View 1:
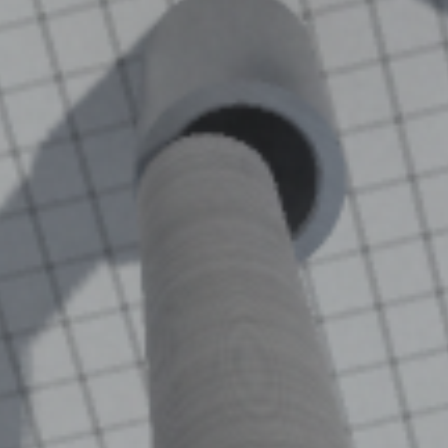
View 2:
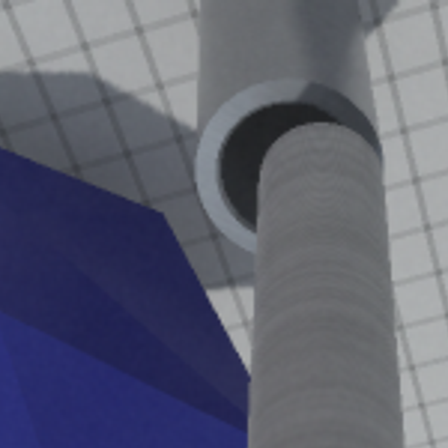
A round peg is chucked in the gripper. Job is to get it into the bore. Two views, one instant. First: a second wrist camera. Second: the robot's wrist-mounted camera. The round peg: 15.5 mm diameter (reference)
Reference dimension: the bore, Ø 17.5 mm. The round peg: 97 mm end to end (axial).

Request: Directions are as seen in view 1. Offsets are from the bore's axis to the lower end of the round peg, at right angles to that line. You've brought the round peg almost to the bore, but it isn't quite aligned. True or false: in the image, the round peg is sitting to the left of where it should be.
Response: True
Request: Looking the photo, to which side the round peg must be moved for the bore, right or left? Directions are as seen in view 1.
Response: Right
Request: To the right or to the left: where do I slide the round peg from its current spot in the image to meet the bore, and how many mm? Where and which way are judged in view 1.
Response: To the right, 3.8 mm
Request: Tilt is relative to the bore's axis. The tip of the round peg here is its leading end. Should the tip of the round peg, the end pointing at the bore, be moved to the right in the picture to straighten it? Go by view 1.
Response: Yes
